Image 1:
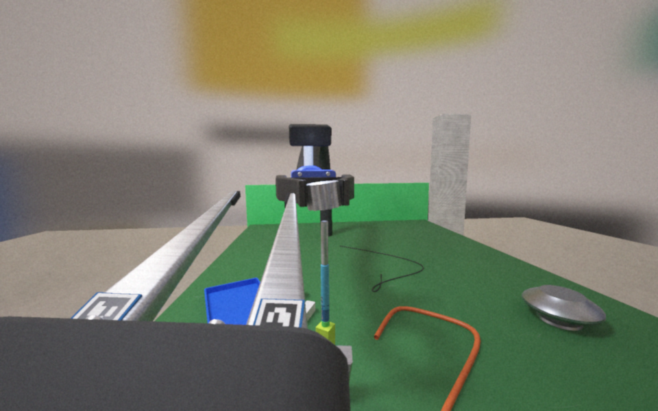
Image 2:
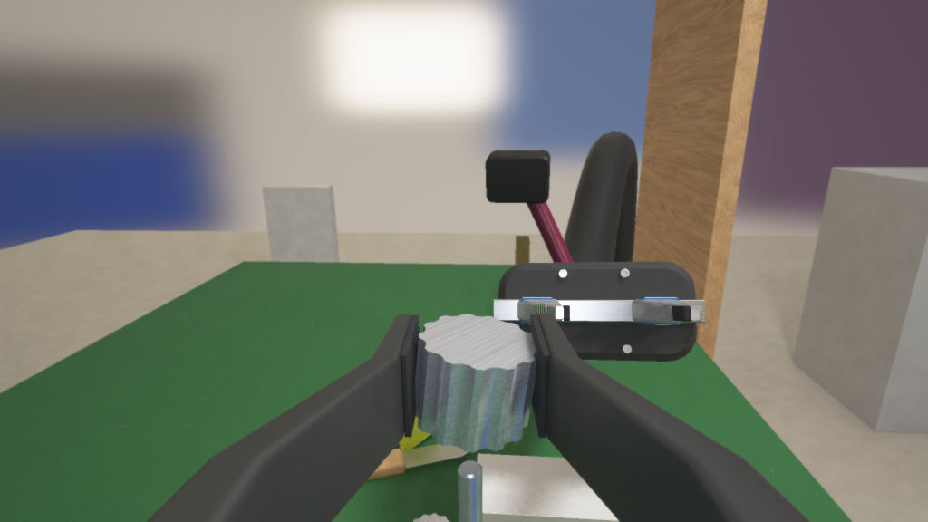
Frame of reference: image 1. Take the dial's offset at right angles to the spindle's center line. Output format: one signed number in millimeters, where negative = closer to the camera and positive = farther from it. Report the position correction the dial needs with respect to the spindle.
4.1
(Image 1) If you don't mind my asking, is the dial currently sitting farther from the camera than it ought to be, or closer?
closer
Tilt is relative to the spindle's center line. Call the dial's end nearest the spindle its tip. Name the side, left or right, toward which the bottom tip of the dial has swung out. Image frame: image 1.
right
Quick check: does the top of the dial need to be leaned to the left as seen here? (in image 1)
No.
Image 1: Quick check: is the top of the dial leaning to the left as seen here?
Yes.
